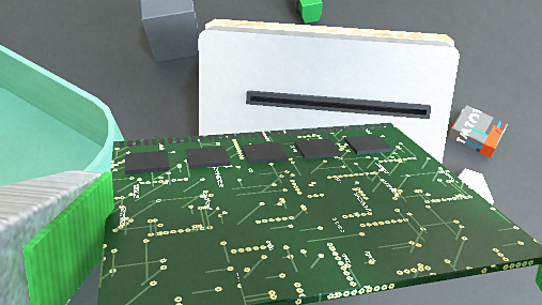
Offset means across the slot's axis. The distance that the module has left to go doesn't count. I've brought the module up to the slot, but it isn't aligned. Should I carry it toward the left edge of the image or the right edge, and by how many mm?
The right edge, 23.1 mm

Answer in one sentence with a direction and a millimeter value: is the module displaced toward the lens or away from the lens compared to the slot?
It is displaced 14.1 mm toward the lens.

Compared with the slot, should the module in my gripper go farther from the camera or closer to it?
It should go farther from the camera.

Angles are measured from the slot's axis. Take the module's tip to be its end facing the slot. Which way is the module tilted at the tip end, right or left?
Left

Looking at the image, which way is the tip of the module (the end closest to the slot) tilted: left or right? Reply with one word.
left

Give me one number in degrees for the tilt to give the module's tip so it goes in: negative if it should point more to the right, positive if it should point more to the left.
-22°
